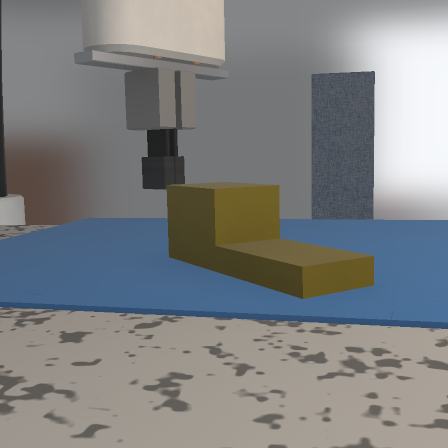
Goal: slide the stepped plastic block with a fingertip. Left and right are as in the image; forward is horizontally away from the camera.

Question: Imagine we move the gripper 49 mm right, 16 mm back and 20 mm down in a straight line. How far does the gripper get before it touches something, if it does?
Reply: About 28 mm
